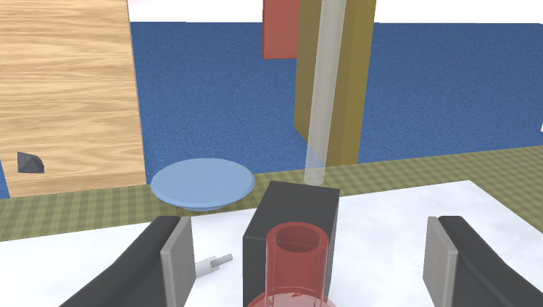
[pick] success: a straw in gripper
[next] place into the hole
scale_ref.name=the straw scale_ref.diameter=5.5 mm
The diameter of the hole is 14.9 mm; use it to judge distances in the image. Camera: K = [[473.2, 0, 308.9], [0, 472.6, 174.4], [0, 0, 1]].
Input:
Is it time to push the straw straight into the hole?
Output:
No. Tilt the straw's rear end 5° to the far side, pivoting on its bottom. Move the straw 4 mm left and 5 mm to the far side. Then guide it straight in.
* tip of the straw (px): (313, 180)
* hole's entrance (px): (297, 238)
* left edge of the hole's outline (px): (274, 237)
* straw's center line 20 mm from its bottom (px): (320, 117)
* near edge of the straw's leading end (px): (313, 185)
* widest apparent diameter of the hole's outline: 46 px
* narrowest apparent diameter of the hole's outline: 27 px
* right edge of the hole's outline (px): (320, 240)
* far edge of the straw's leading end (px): (314, 175)
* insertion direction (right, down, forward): [-0.06, 0.89, 0.46]
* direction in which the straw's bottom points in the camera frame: [-0.09, 0.84, 0.53]
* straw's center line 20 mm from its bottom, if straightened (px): (318, 114)
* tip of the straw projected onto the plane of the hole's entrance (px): (308, 248)
